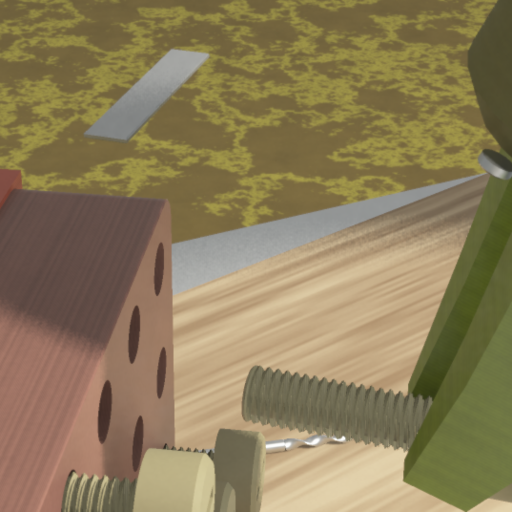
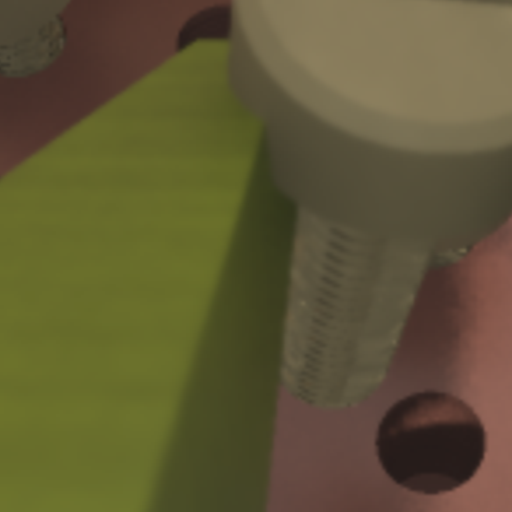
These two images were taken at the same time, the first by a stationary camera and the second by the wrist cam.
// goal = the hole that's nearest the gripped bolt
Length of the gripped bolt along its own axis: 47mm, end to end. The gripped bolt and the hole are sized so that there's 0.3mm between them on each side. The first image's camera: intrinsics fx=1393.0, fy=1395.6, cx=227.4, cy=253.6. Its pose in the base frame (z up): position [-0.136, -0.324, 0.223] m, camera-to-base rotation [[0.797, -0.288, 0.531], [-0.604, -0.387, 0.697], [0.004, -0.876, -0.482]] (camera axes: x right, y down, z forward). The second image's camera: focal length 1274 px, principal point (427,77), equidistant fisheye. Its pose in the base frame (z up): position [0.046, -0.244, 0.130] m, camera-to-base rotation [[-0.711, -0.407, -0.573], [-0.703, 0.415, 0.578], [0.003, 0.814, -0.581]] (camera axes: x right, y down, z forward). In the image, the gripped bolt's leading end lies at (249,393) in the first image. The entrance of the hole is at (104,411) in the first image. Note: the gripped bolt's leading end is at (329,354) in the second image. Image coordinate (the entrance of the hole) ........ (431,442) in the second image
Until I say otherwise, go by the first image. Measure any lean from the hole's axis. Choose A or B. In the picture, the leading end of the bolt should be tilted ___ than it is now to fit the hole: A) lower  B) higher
A
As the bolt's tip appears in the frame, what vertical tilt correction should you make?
Tip tilted down
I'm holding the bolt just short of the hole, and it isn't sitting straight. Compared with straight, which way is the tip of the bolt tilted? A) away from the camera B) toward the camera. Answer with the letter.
A
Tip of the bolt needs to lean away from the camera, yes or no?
No
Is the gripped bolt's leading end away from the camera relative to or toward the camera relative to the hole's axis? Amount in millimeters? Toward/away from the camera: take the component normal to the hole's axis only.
Away, 6.4 mm
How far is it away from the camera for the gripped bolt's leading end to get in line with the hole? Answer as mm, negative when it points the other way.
-6.4
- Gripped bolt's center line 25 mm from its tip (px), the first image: (395,420)
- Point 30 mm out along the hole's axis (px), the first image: (285,427)
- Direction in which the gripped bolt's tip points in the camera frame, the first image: [-0.95, -0.15, 0.27]
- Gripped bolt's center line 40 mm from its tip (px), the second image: (406,63)
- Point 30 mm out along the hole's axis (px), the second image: (431,311)
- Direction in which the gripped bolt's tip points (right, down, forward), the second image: [-0.17, 0.57, 0.80]
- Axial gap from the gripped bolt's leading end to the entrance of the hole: 23.1 mm
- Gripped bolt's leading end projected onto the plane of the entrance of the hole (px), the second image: (345,447)
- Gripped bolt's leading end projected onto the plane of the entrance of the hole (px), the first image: (115,381)
